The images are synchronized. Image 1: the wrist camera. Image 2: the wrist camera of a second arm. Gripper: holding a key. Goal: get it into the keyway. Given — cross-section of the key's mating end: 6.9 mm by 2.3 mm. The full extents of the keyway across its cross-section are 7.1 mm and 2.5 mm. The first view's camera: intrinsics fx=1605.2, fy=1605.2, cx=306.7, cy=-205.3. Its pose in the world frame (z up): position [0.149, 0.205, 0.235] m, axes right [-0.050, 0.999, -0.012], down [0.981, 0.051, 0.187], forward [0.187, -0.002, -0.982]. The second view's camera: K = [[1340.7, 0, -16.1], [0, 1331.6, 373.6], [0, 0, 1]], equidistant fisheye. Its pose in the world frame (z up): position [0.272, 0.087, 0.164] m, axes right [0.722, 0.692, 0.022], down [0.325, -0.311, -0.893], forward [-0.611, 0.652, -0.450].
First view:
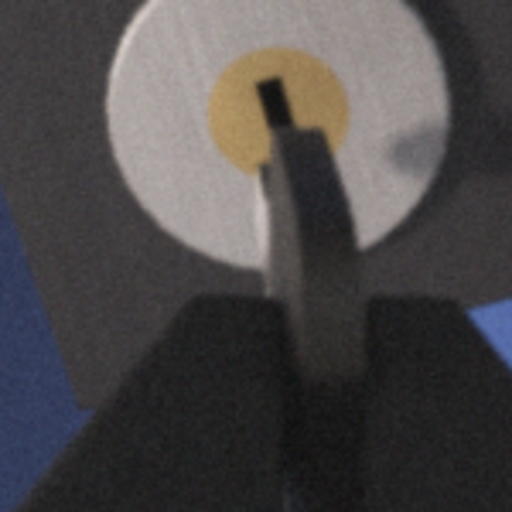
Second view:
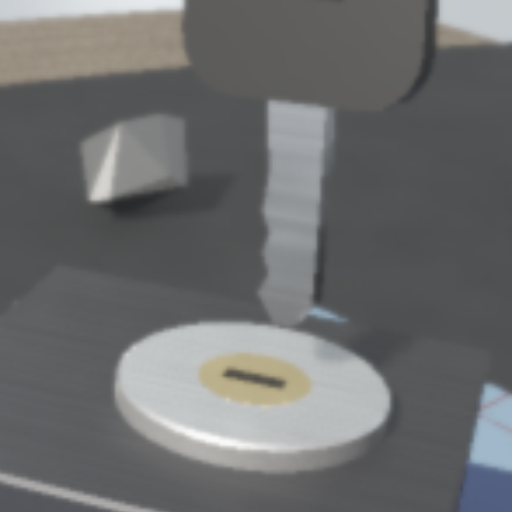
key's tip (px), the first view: (269, 187)
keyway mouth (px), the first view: (278, 114)
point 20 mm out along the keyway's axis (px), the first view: (270, 212)
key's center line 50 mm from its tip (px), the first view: (331, 485)
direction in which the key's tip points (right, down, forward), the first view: [-0.09, -0.08, 0.99]
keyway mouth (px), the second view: (254, 378)
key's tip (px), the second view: (286, 322)
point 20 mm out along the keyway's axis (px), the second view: (274, 210)
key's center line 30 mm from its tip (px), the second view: (304, 43)
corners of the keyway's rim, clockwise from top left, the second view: (227, 367), (287, 380), (282, 390), (221, 376)
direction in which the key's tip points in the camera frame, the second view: [-0.01, 0.95, 0.31]
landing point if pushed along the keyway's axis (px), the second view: (277, 389)
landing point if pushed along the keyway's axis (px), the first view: (272, 148)
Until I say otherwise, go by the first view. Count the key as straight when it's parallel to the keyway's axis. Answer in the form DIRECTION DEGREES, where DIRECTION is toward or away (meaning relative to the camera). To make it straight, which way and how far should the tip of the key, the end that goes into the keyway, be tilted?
toward 6
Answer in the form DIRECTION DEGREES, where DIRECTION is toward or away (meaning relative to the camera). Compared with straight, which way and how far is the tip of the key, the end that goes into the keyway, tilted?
away 6
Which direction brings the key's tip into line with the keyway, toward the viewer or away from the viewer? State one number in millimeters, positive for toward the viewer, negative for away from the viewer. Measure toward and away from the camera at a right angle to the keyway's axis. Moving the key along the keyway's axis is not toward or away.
3
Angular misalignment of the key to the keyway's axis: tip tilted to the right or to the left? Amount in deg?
left, 5°
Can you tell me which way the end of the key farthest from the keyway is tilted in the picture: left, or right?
Right
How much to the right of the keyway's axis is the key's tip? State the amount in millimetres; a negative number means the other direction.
0
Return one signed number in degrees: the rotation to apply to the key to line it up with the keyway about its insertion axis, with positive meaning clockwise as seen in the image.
-16
